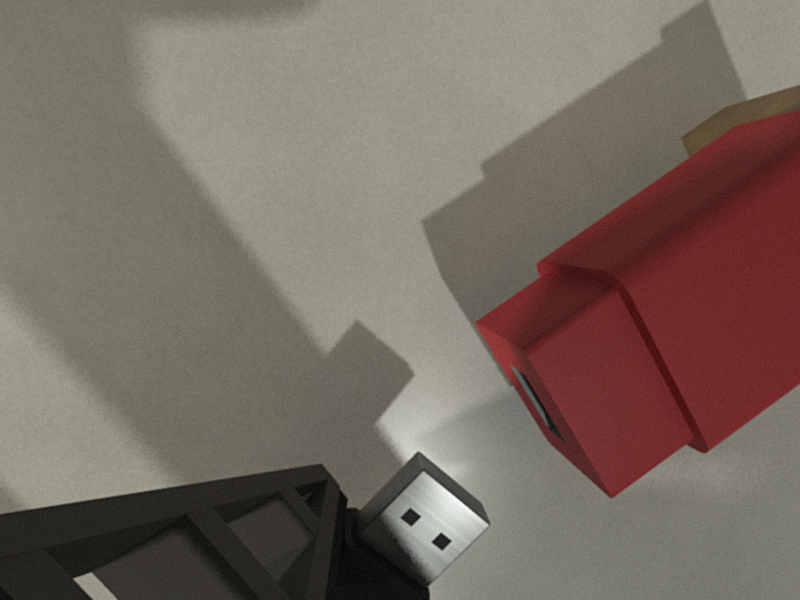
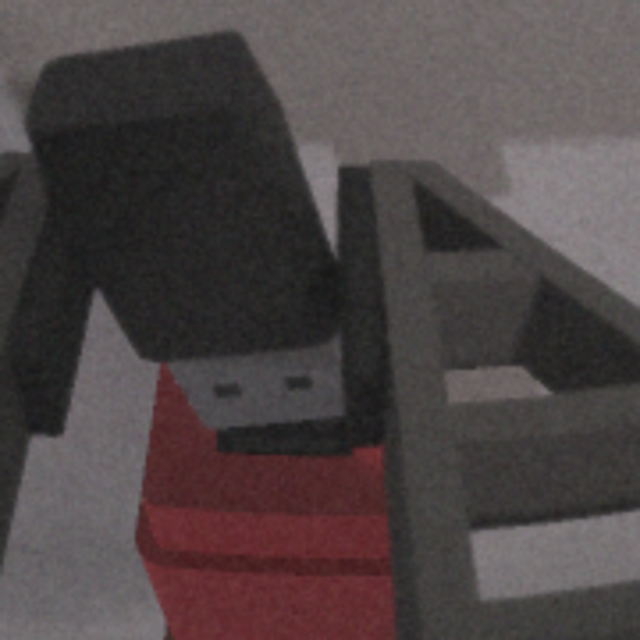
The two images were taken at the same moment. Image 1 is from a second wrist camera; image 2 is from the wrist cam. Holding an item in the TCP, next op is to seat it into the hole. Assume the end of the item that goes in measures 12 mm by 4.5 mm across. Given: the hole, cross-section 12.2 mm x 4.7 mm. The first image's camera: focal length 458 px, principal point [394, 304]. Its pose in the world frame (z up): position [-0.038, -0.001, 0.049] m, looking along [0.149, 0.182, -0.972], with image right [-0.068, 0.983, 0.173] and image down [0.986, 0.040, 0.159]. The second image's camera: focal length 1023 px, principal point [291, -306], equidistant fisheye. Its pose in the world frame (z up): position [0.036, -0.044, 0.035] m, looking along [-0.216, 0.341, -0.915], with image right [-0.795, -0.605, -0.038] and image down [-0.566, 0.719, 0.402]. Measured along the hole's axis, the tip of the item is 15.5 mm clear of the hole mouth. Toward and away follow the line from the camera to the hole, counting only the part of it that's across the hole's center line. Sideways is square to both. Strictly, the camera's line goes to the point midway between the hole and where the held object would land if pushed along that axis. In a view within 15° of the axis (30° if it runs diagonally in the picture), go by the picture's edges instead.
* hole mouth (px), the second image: [285, 433]
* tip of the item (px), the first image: [454, 486]
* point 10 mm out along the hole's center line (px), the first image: [478, 446]
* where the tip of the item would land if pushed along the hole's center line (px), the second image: [283, 473]
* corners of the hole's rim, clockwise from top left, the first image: [509, 364], [524, 374], [567, 444], [549, 429]
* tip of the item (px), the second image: [282, 400]
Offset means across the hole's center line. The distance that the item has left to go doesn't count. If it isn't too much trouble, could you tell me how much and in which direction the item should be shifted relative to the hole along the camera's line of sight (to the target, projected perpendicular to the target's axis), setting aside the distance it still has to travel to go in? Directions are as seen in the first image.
3.5 mm away from the camera
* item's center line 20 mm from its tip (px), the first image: [348, 593]
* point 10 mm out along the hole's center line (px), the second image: [285, 386]
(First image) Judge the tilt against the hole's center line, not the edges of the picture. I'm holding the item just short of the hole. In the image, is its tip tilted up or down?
Up
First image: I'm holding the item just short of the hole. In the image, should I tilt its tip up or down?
Down
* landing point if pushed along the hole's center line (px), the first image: [553, 416]
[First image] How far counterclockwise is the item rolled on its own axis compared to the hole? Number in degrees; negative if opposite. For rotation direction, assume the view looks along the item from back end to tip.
2
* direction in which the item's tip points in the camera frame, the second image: [0.24, 0.92, 0.30]
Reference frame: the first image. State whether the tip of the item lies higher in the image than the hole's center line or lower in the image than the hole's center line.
lower
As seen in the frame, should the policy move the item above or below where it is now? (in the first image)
Above
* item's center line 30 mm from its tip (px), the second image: [158, 138]
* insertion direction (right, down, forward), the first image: [0.83, -0.56, 0.05]
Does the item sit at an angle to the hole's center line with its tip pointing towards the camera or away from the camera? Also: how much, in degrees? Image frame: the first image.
towards, 12°
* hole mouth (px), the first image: [537, 403]
